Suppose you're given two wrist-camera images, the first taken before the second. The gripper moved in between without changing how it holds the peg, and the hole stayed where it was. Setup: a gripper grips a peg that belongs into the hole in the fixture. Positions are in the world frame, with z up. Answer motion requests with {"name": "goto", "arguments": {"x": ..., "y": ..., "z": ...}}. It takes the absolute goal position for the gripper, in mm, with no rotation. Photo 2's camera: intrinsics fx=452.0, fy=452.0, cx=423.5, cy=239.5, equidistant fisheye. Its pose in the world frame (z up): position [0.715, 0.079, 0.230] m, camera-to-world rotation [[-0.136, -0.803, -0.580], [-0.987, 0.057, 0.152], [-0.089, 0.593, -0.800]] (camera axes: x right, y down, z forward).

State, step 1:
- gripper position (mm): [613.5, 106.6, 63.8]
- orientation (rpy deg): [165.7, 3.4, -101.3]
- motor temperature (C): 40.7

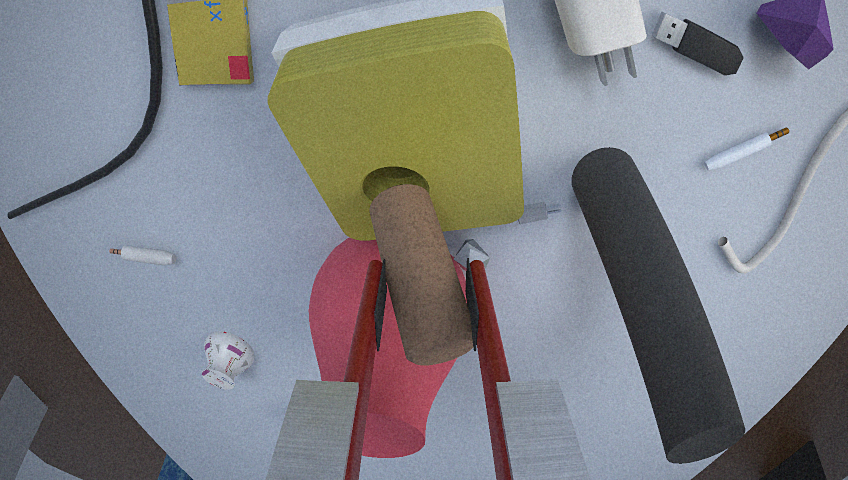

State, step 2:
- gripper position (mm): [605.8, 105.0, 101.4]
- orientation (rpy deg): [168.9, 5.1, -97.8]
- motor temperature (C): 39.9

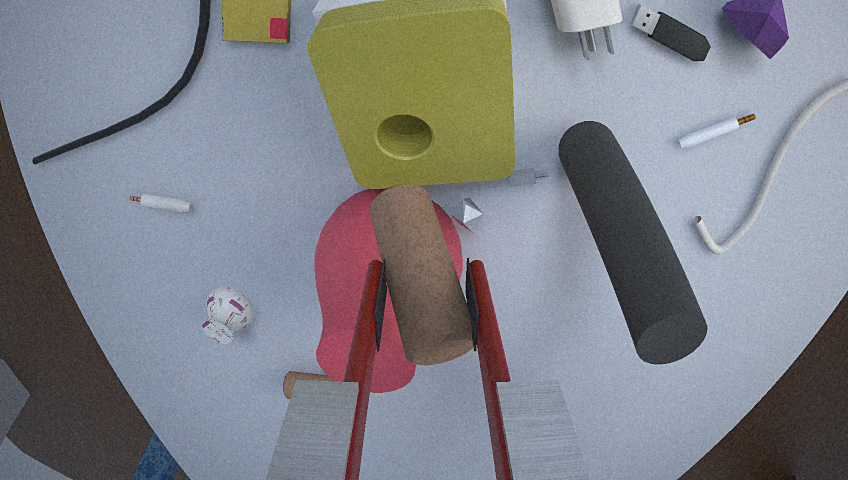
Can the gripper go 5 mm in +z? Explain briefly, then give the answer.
Now at [605.8, 105.0, 101.4]
Move by [0.0, 0.0, 5.0]
x: 605.8 + 0.0 = 605.8
y: 105.0 + 0.0 = 105.0
z: 101.4 + 5.0 = 106.4
So: {"name": "goto", "arguments": {"x": 605.8, "y": 105.0, "z": 106.4}}
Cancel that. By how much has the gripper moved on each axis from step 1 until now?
[-7.7, -1.6, 37.6]
